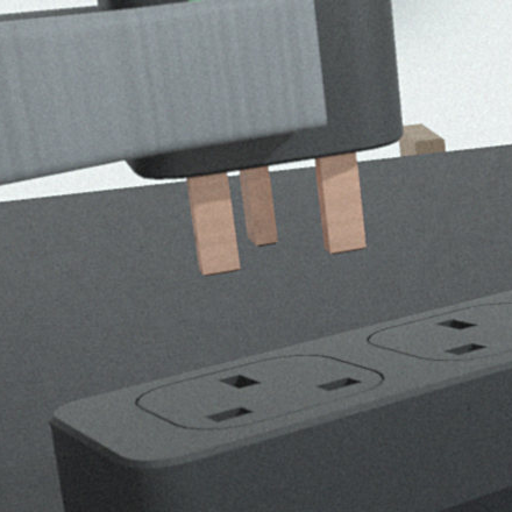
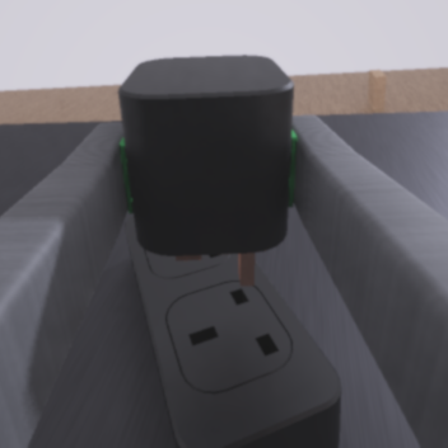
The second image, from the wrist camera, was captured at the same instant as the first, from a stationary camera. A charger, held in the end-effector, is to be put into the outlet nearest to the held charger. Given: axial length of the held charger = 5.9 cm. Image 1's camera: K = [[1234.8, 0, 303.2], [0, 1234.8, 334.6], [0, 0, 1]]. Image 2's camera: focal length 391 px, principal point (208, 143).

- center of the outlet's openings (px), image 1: (259, 388)
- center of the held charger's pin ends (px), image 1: (271, 250)
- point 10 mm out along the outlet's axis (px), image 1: (252, 335)
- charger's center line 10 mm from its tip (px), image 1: (264, 194)
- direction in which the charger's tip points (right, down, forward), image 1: [0.12, 0.95, 0.30]
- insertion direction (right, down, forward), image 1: [0.11, 0.97, 0.23]
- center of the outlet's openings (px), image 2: (225, 328)
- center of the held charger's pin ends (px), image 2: (212, 256)
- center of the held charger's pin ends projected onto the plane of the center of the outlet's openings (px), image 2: (219, 315)
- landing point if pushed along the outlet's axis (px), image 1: (287, 381)

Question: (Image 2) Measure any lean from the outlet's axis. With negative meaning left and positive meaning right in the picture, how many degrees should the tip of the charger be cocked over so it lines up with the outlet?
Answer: 4°

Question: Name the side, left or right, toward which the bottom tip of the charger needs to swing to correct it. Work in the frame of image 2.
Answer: right

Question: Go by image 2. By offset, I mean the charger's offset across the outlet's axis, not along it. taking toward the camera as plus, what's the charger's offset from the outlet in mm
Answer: -5.7 mm

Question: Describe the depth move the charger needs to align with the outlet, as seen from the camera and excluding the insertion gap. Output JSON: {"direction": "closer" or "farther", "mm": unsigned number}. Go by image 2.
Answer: {"direction": "closer", "mm": 5.7}

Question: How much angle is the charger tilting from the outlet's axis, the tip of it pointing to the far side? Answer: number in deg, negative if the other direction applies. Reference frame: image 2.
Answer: 1

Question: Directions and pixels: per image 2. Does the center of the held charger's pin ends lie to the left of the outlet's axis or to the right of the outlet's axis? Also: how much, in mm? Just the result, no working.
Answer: 1.4 mm left

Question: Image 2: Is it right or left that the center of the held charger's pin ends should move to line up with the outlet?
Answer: right

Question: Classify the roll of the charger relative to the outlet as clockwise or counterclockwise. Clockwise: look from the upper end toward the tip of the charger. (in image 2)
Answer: clockwise

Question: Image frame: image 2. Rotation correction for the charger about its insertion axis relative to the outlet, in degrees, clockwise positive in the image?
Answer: -18
